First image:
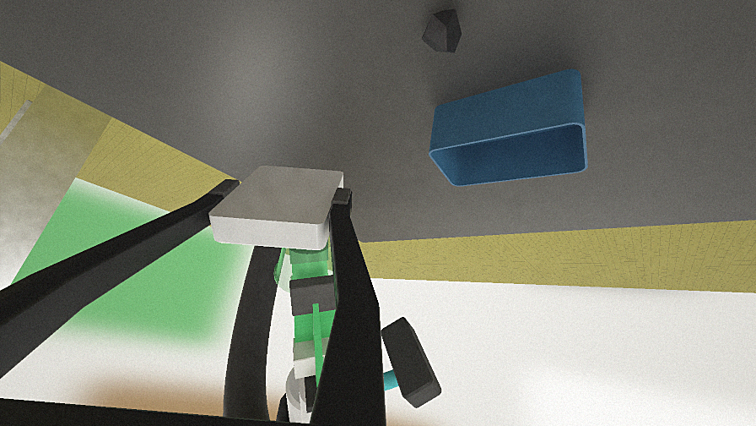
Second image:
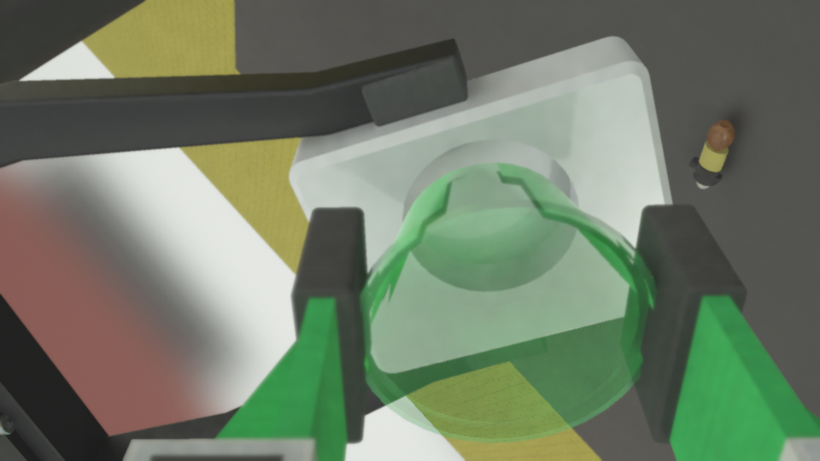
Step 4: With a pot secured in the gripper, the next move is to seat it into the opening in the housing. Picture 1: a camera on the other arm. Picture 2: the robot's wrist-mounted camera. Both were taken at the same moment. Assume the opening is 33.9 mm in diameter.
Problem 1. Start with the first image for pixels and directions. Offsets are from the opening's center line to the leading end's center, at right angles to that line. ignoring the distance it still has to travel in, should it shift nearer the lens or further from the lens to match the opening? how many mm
further from the lens, 2 mm

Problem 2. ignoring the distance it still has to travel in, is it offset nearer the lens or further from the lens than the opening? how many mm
nearer the lens, 2 mm
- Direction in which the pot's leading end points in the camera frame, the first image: [0.10, -0.87, -0.49]
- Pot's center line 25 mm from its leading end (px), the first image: (309, 271)
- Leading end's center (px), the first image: (309, 239)

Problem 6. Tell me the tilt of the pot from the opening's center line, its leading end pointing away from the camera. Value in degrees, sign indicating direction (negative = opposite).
-1
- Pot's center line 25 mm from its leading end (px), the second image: (505, 337)
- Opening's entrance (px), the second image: (490, 220)

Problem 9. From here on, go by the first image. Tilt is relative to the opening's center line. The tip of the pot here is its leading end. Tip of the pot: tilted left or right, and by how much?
Right by 2°
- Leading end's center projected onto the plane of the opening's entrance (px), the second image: (482, 194)
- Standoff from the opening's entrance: 16 mm
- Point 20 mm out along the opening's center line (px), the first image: (299, 243)
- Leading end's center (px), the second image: (488, 239)
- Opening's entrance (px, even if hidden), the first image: (297, 215)
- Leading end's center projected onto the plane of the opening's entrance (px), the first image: (307, 216)
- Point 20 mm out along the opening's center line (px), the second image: (499, 280)
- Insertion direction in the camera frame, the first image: [0.06, -0.88, -0.48]
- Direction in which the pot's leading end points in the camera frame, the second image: [-0.01, -0.55, 0.84]

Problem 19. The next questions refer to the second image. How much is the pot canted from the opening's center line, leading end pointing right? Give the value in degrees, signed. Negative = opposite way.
-1

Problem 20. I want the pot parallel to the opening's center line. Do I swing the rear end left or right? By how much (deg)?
Left, 1 deg
